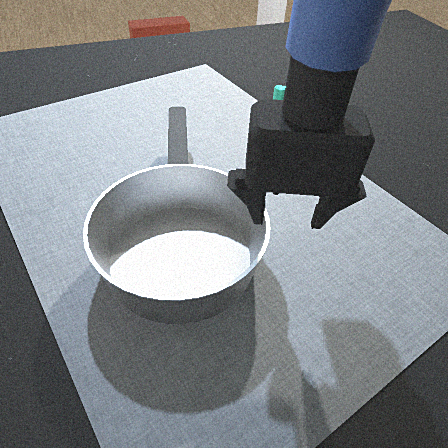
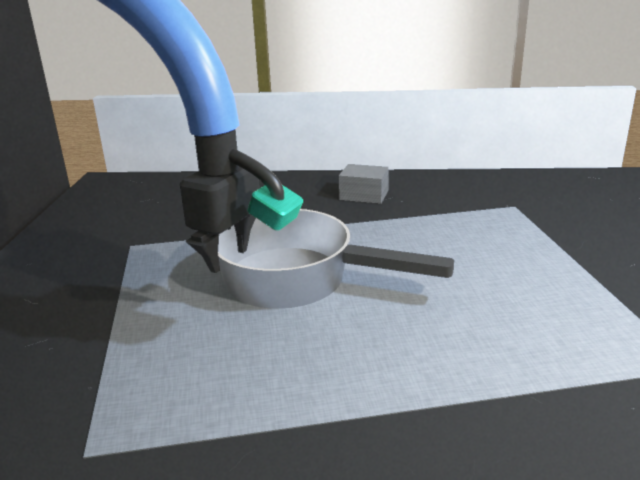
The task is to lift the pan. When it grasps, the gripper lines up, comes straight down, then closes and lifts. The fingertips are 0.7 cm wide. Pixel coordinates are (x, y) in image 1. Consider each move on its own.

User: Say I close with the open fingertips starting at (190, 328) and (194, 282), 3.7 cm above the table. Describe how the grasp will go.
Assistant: It swings in the fingers, since they grip too far from its center of mass.

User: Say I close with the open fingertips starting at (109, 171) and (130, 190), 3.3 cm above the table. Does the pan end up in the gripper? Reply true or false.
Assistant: false
